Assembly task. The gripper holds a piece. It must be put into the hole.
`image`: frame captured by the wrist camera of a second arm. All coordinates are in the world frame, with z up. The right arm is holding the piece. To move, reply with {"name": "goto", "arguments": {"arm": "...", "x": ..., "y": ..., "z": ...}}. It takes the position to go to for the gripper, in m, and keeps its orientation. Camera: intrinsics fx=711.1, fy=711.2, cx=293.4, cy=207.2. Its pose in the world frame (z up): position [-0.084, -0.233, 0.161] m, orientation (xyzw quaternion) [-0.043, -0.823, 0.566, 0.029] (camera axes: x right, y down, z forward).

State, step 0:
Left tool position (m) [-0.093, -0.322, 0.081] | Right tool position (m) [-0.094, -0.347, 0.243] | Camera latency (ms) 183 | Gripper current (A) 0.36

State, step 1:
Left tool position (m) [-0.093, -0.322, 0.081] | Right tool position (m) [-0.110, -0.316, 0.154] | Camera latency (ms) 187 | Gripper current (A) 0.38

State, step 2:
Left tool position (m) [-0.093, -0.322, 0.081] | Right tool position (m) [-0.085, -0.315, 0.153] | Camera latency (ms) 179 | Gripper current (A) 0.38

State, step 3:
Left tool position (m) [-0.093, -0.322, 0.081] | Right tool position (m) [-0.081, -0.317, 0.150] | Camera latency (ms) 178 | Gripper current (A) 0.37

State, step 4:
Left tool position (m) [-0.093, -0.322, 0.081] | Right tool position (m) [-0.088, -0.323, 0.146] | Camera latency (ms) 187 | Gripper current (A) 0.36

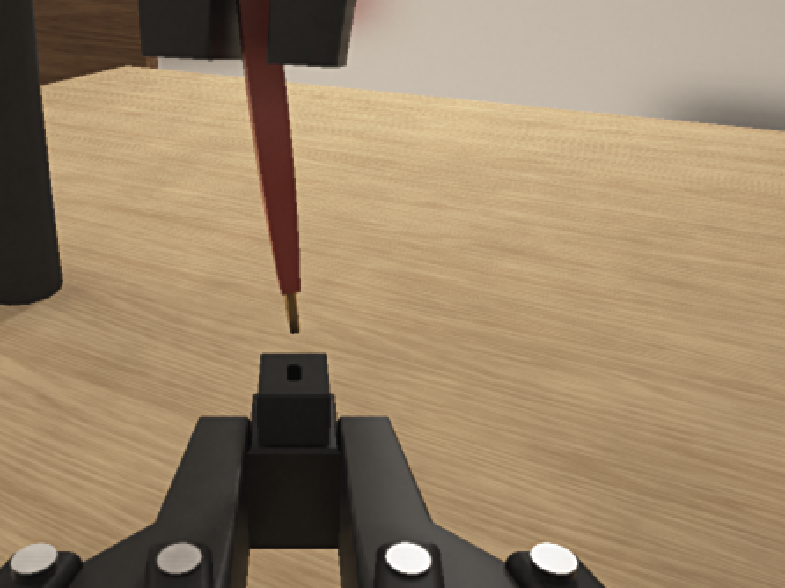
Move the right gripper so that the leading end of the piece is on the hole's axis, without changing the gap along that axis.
{"name": "goto", "arguments": {"arm": "right", "x": -0.088, "y": -0.323, "z": 0.146}}
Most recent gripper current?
0.36 A
